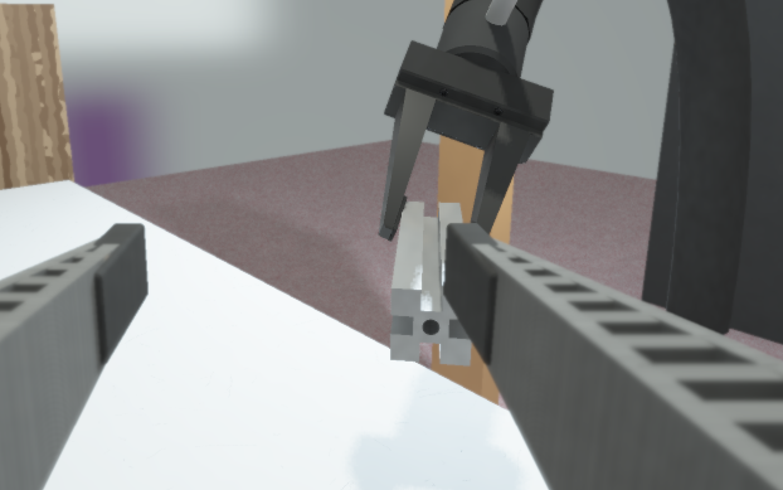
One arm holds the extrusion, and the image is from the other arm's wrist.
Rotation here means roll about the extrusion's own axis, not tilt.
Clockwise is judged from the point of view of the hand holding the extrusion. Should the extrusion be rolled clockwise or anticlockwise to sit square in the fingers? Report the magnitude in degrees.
20 degrees anticlockwise

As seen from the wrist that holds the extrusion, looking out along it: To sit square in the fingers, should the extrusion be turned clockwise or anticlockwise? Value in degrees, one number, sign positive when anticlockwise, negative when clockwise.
20

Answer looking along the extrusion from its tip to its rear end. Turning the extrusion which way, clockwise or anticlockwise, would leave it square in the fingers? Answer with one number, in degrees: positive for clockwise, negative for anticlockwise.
20

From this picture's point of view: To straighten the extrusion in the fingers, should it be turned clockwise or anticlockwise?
Clockwise
